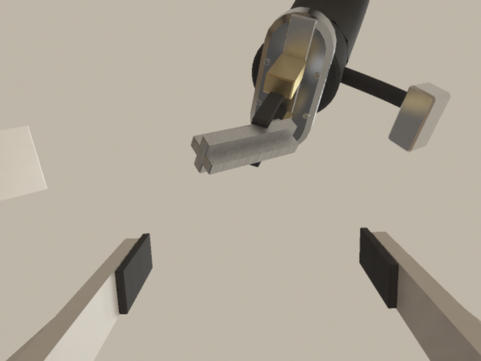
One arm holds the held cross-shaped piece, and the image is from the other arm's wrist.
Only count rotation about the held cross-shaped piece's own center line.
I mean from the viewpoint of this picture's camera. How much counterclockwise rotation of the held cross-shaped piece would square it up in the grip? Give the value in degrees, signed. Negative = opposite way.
14
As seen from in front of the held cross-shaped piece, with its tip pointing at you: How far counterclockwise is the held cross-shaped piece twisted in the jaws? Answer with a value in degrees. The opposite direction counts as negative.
-14
